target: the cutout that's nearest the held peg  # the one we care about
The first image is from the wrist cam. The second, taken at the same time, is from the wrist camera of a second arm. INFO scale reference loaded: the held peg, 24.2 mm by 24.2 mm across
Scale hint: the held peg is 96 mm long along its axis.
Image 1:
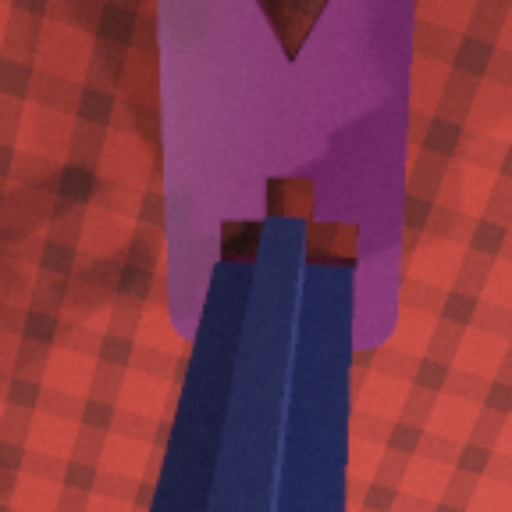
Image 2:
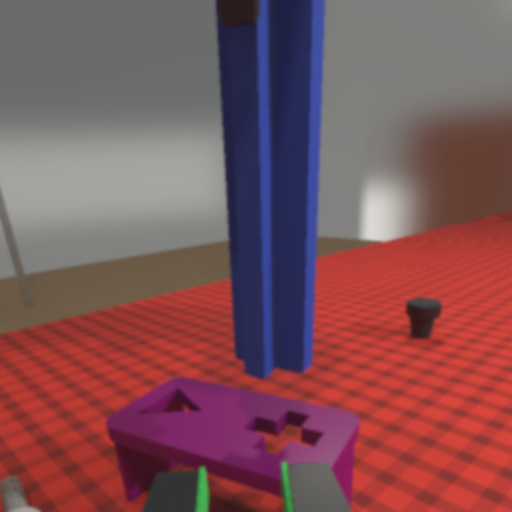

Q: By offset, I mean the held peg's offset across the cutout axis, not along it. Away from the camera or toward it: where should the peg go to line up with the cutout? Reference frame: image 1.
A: Away from it
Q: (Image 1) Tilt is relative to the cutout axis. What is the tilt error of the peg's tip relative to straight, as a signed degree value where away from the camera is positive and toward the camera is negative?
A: -3°
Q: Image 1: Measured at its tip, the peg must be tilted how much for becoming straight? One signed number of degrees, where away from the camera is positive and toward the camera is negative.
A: +3°
